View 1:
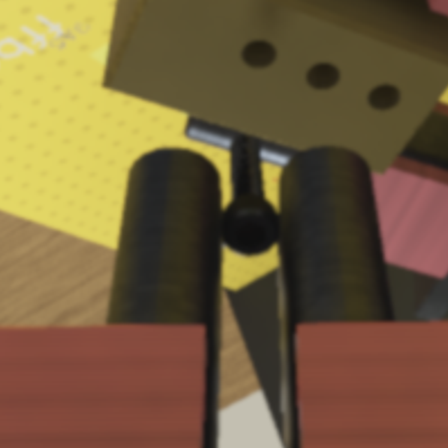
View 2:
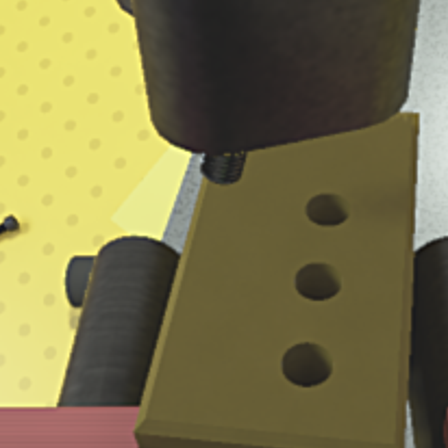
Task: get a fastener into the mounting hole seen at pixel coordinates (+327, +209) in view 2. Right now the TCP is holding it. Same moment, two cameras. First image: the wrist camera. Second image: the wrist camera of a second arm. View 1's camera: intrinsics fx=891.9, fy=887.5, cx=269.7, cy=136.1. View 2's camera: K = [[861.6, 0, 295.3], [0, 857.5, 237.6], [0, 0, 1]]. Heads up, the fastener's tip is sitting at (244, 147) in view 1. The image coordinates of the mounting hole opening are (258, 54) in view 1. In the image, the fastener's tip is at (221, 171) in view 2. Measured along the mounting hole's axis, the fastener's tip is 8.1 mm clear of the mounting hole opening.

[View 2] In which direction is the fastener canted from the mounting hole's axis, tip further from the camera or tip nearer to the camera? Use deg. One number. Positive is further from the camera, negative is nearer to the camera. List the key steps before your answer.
If it were straight, the fastener would be seen about 45° from end-on
It's seen about 48° from end-on
Its back end leans 48 - 45 = 3° further from the camera, so its tip points nearer to the camera
Answer: -3
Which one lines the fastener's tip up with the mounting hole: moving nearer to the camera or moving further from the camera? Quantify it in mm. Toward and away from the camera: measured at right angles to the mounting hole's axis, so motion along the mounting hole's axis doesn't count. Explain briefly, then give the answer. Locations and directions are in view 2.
View 2: tip at (221, 171), mounting hole at (327, 209)
View 1: tip at (244, 147), mounting hole at (258, 54)
Let g be the gap along the axis, d the offset away from view 2's camera, and s the offset to the right in view 2
s ≈ -12.3 mm
In view 2 it looks 4.2 mm out along the axis: 0.67 g + 0.74 d + 0.06 s = 4.2
In view 1 it looks -2.9 mm across the axis (right is positive): -0.96 d + 0.28 s = -2.9
Solving: g = 8.0 mm, d = -0.6 mm
Answer: further, 0.6 mm
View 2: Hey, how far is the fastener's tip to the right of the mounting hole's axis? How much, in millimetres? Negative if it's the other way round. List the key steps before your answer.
Tip at (221, 171), mounting hole at (327, 209)
Gap along the axis ≈ 8.1 mm
Pushed straight in, it lands at (226, 218)
Its miss has a component of 101.6 px to the left
Scale that way ≈ 8.27 px/mm
Offset = 101.6 / 8.27 = 12.3 mm
Answer: -12.3
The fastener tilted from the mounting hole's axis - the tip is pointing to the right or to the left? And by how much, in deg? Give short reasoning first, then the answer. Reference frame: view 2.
Tip at (221, 171)
10 mm back along its center line: (236, 102)
If it were straight, that would be at (213, 103)
The difference has a component of 22.9 px to the right
At about 9.54 px/mm, that's 22.9 / 9.54 = 2.4 mm
Its back end leans asin(2.4 / 10) = 14° that way, so its tip points to the left
Answer: left, 14 degrees
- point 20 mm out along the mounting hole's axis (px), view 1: (262, 141)
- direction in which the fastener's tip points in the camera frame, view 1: [-0.06, -0.47, 0.88]
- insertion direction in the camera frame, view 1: [-0.04, -0.67, 0.74]
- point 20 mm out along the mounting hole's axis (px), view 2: (329, 80)
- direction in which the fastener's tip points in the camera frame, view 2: [-0.22, 0.67, 0.71]
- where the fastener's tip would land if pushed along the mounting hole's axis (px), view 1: (243, 113)
